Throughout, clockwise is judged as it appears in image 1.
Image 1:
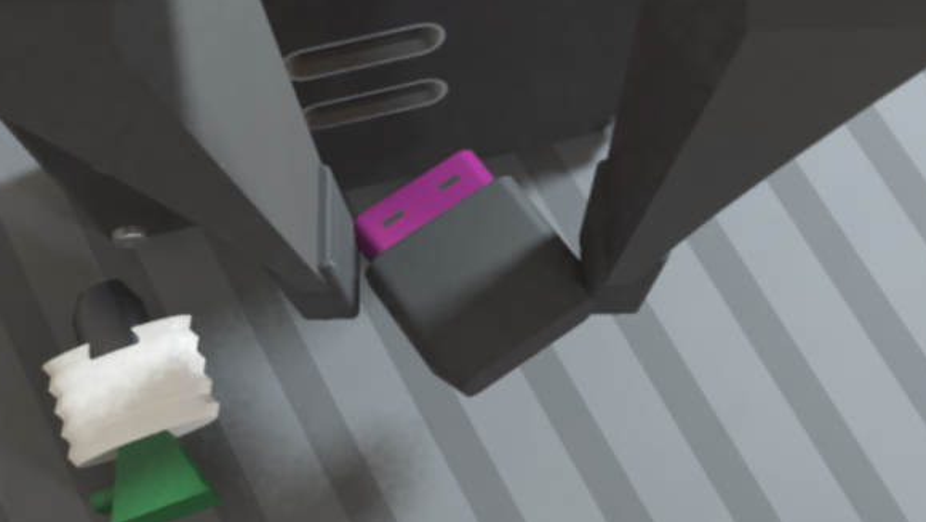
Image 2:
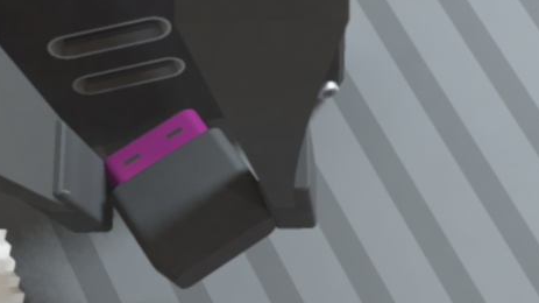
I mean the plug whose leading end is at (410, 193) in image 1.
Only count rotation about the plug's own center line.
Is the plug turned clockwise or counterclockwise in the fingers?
counterclockwise

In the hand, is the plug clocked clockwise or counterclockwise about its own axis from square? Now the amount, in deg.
counterclockwise, 4 degrees

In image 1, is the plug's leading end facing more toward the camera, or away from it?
away
